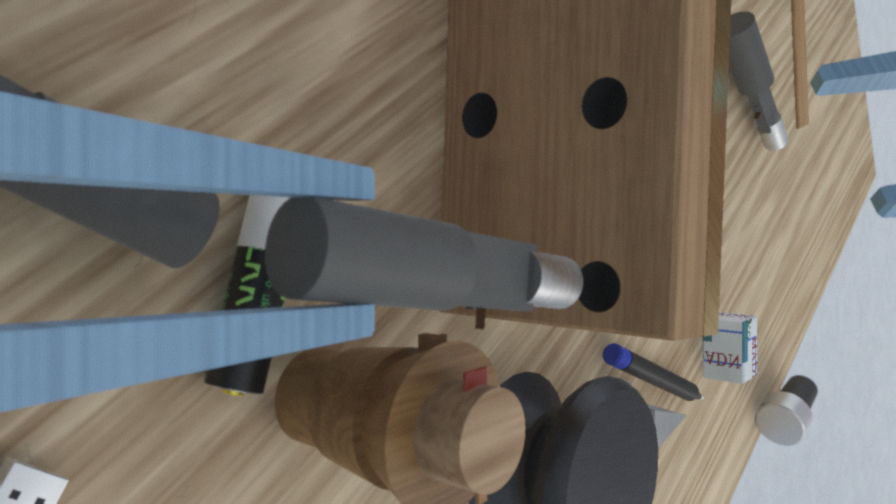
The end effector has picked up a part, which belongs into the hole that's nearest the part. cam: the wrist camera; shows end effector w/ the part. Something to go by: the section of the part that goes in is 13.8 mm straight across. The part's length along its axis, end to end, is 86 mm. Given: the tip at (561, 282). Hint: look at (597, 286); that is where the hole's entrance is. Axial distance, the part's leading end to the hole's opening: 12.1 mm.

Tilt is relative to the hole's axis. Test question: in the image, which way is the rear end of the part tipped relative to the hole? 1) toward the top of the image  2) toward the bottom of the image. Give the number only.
1
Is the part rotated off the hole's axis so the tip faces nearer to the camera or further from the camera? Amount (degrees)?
1° nearer
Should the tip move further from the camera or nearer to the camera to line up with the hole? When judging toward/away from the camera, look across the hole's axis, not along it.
nearer
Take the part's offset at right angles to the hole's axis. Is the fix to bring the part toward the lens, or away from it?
Toward the lens, 3.4 mm.
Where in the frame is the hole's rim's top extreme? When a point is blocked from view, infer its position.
(595, 261)
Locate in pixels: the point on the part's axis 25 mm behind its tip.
(502, 274)
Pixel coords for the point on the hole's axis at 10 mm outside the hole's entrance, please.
(577, 288)
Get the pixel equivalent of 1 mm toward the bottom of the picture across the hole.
3.7
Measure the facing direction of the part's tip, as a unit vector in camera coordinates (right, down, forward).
[0.68, 0.11, 0.73]
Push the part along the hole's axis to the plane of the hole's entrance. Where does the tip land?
(586, 281)
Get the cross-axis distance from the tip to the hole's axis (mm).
3.8
